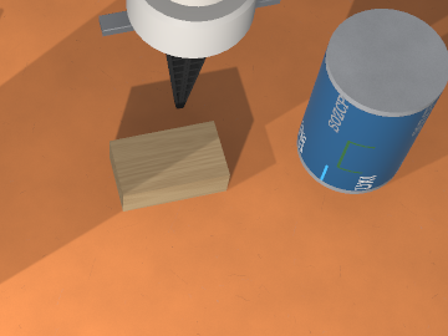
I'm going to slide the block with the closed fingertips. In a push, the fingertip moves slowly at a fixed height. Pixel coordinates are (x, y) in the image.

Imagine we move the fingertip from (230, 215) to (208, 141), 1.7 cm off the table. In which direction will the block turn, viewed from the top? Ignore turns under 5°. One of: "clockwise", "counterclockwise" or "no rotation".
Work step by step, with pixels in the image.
In the image, it goes mostly up.
The center of mass is at (168, 166).
The push's line passes right of the center of mass.
Pushing up, right of the center of mass, turns it counterclockwise.
Answer: counterclockwise
